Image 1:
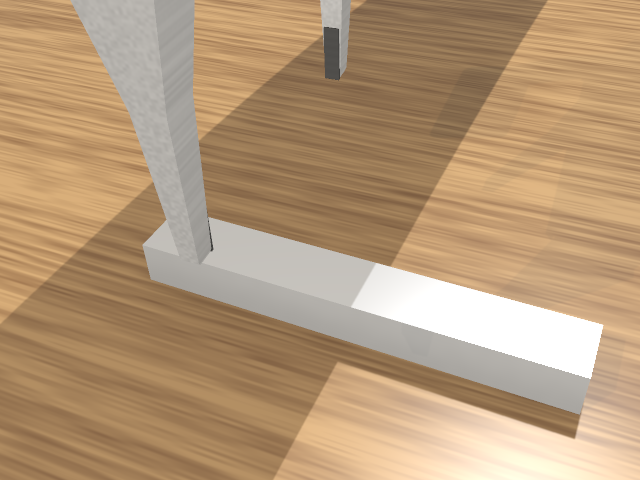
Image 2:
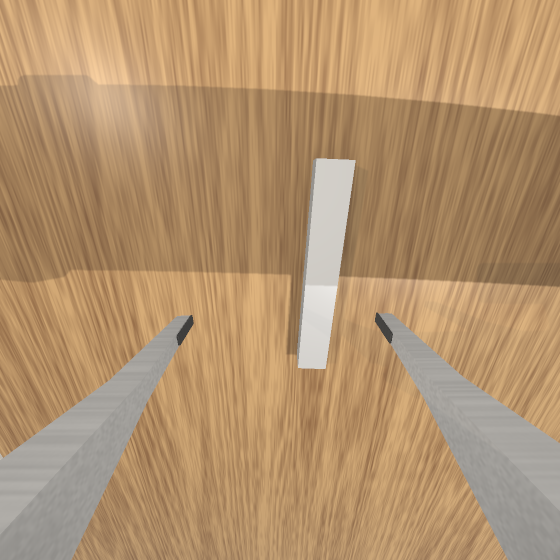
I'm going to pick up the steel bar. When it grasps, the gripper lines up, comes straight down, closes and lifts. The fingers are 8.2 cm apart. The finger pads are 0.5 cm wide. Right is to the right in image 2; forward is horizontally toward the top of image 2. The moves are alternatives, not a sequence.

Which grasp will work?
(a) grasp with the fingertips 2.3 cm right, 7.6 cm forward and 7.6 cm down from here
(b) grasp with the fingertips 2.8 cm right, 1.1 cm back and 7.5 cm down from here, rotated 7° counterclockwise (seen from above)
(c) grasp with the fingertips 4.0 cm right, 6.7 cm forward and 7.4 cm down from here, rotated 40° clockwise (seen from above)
(b)

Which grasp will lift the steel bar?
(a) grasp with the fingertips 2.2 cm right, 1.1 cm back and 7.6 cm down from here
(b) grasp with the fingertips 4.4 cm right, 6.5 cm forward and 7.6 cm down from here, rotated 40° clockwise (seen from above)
(a)

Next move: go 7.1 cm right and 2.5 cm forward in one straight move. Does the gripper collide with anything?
No.

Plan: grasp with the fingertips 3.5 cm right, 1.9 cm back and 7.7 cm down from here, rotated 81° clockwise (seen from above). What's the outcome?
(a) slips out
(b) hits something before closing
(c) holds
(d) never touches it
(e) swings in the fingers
b

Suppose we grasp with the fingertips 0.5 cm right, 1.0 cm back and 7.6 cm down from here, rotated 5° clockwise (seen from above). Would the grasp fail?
No

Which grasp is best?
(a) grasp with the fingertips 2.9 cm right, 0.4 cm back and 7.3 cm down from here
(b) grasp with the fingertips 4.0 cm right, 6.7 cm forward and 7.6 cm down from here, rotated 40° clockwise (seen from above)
(a)
